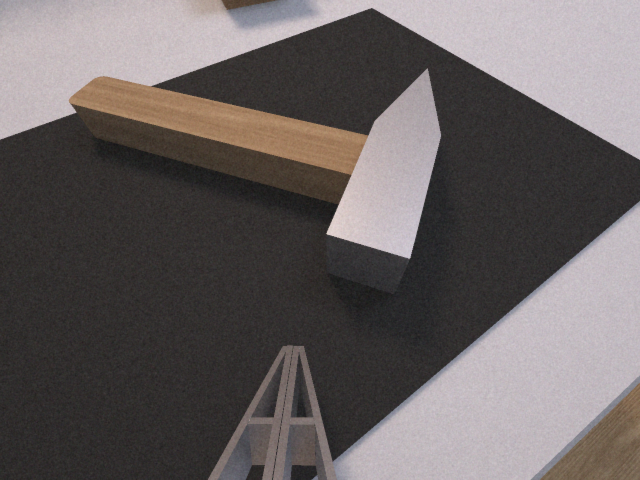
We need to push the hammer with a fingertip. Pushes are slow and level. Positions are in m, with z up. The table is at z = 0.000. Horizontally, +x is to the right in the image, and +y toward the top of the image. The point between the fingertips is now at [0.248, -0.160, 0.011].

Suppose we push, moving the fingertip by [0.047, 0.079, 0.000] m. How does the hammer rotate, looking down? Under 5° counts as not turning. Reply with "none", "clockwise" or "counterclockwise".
counterclockwise
